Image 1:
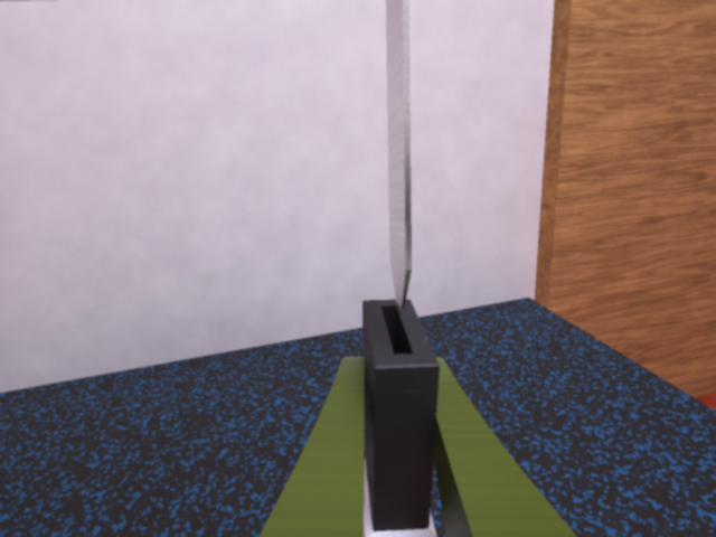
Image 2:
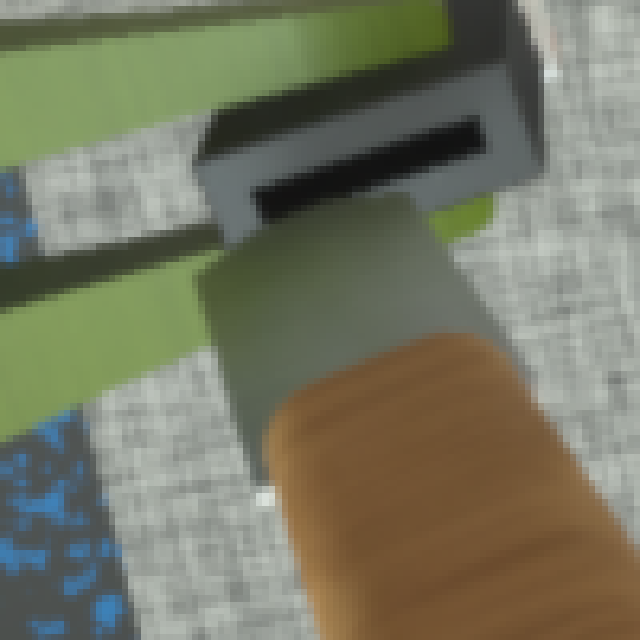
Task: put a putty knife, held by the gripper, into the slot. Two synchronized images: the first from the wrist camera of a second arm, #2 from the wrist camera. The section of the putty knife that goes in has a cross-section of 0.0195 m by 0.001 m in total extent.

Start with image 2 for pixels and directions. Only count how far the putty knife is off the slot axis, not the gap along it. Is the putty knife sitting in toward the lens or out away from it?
out

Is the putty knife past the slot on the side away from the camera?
Yes

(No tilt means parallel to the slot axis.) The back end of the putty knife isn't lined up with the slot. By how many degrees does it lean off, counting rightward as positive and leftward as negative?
+10°

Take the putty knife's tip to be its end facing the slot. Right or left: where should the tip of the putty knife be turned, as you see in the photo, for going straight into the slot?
right

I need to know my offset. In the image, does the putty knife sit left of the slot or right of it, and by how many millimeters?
Left of it, 5.7 mm

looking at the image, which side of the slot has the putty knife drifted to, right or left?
left

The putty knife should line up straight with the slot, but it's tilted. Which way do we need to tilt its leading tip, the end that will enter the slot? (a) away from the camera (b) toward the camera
b

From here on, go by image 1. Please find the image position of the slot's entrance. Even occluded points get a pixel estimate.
(395, 327)

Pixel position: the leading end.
(400, 304)

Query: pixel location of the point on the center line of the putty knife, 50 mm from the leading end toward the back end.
(396, 25)

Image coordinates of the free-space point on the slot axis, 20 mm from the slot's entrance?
(397, 235)

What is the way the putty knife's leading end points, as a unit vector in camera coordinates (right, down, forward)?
[0.03, 0.99, 0.13]

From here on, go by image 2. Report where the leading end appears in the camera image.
(292, 217)

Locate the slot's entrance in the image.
(369, 170)

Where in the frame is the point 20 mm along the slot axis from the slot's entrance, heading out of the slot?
(355, 239)

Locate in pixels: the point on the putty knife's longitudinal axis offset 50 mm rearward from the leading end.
(370, 380)

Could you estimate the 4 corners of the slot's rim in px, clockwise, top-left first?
(248, 190), (477, 113), (490, 150), (262, 226)

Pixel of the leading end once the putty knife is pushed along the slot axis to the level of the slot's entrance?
(299, 190)

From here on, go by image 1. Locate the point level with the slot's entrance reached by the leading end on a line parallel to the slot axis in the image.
(398, 342)

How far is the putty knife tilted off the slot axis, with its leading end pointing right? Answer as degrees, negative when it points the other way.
2

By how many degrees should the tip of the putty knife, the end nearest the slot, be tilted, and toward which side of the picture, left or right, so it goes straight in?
2° to the left
